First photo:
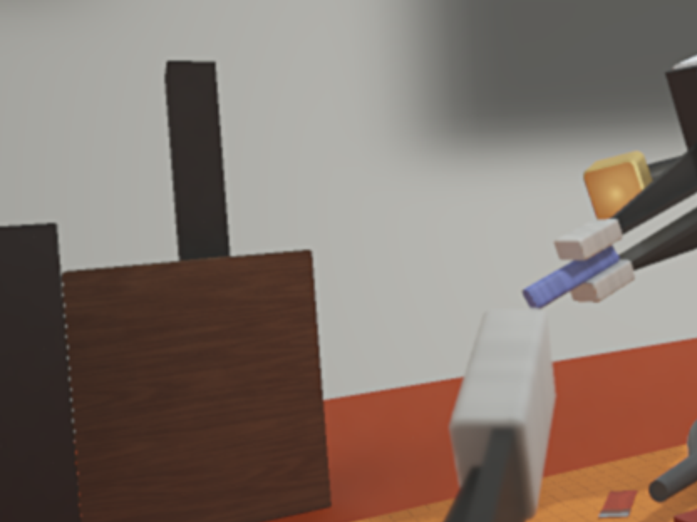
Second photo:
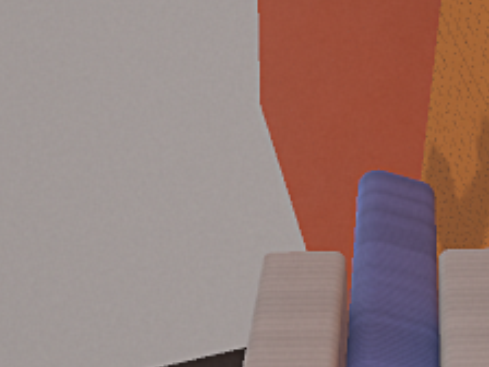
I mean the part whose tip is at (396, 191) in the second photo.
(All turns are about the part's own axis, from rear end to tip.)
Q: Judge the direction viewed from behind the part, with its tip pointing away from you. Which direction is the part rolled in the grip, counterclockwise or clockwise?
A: clockwise
